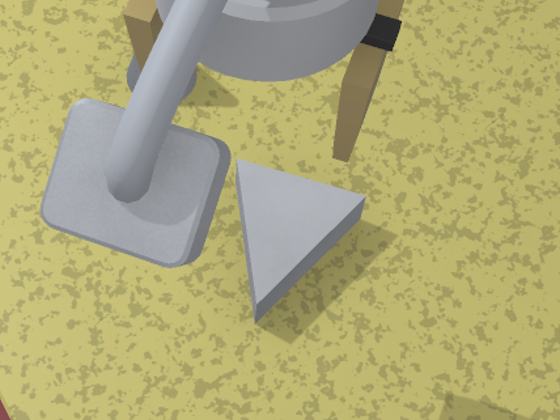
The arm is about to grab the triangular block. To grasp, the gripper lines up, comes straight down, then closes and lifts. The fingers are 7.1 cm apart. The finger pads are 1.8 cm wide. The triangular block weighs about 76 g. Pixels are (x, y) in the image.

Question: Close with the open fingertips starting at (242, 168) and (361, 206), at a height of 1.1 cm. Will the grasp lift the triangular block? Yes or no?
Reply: No
